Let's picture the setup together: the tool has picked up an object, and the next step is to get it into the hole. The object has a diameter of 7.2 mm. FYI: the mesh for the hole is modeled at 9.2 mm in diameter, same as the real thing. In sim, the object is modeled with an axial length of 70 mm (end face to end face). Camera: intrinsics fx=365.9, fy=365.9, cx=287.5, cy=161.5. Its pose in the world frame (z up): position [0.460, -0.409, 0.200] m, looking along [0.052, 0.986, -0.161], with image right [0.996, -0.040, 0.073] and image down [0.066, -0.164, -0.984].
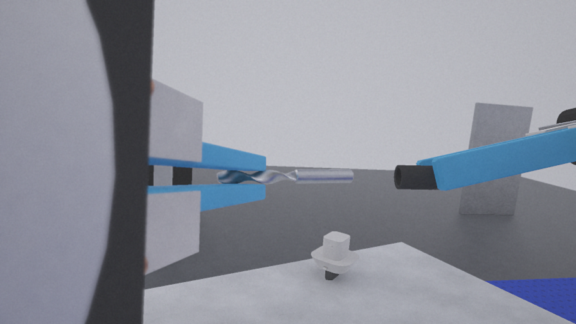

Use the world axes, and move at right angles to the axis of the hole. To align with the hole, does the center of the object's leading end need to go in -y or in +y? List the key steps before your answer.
Move down in the image ≈ 0.1 mm, along [0.04, -0.20, -0.98]
Move away from the camera ≈ 2.4 mm, along [0.01, 0.98, -0.20]
y: 0.1 × -0.2 + 2.4 × 0.98 = 2.3 mm
Final answer: +y

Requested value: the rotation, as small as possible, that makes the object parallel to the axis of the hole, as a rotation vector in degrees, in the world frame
[1, -1, -15]

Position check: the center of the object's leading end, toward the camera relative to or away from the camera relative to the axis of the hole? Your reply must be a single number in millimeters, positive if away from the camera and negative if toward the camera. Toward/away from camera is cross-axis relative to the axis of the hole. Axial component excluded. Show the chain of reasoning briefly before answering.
Leading end at x=351, y=175, hole at x=397, y=177
Gap along the axis ≈ 25.8 mm
Pushed straight in, it lands at x=399, y=176
Its miss has a component of 1.6 px toward the camera
Scale that way ≈ 0.65 px/mm
Offset = 1.6 / 0.65 = 2.5 mm
Final answer: -2.5

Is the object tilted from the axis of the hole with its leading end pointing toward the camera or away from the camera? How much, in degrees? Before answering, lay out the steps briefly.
If it were straight, the object would be seen about 78° from end-on
It's seen about 63° from end-on
Its rear end leans 78 - 63 = 15° toward the camera, so its leading end points away from the camera
Final answer: Away, 15°

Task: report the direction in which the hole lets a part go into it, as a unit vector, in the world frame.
[1.00, 0.00, 0.05]
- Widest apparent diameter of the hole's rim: 17 px
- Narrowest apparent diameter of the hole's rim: 6 px
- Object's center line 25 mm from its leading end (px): x=306, y=176
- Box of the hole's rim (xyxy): [395, 168, 400, 185]
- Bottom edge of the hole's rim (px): x=397, y=185
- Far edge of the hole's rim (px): x=395, y=176
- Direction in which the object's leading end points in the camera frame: [0.95, 0.00, 0.30]
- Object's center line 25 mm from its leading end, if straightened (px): x=303, y=175
